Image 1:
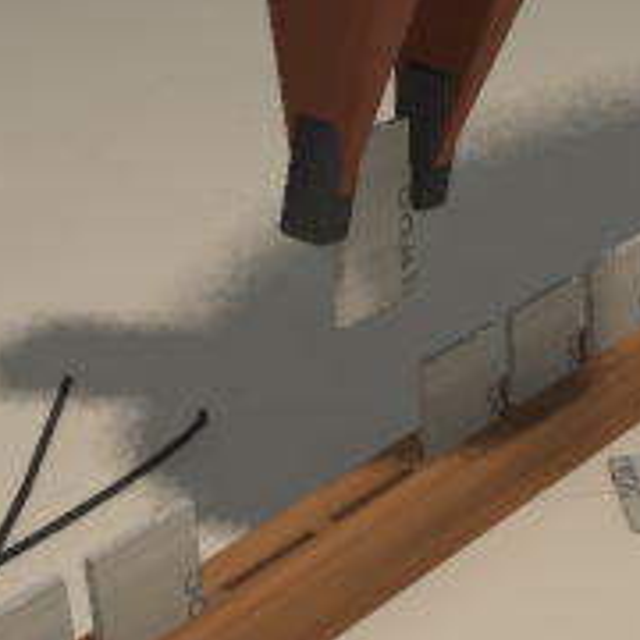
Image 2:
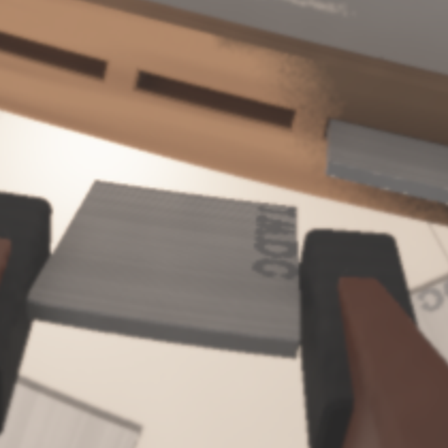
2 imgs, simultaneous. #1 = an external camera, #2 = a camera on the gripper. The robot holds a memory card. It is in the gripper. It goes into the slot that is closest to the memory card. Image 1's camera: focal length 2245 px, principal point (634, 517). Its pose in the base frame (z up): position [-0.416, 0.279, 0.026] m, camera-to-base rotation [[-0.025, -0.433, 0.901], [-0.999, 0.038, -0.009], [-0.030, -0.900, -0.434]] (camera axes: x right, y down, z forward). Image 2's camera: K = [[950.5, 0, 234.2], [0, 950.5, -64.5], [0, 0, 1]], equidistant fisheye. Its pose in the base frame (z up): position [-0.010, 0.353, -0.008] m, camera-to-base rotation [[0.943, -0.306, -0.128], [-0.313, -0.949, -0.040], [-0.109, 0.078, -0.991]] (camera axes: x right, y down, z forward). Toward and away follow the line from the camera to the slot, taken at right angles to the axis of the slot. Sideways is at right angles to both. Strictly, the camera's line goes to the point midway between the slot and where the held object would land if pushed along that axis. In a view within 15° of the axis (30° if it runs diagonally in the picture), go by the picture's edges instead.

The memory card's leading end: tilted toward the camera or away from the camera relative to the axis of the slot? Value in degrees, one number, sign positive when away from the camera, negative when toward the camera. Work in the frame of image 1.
-2.5
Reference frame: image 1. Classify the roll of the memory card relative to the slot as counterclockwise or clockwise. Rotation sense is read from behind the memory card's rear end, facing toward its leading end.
Counterclockwise
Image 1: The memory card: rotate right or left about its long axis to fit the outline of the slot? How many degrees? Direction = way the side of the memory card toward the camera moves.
6.4° left
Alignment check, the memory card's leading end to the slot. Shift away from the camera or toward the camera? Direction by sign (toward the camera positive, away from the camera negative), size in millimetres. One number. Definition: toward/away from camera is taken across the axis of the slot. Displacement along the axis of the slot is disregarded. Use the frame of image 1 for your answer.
0.7
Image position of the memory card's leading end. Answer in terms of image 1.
(376, 307)
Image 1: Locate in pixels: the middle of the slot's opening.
(371, 493)
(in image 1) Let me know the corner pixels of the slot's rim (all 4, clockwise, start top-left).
(323, 518), (404, 466), (417, 469), (337, 521)
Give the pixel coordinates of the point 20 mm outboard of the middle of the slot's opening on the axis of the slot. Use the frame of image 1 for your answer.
(362, 393)
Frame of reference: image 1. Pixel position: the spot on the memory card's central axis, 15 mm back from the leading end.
(372, 226)
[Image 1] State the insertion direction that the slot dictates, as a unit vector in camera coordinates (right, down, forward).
[0.03, 0.90, 0.43]
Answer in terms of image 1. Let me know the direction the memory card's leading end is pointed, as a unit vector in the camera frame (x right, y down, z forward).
[0.00, 0.92, 0.39]
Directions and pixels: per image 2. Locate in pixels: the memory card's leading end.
(194, 201)
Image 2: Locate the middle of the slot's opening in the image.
(214, 100)
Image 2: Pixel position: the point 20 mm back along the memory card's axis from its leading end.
(175, 274)
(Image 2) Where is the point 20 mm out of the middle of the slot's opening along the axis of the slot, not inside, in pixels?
(195, 136)
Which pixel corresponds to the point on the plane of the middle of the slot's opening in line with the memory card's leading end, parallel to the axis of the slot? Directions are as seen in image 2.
(229, 120)
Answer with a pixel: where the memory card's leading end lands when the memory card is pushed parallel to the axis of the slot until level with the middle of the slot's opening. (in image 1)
(392, 490)
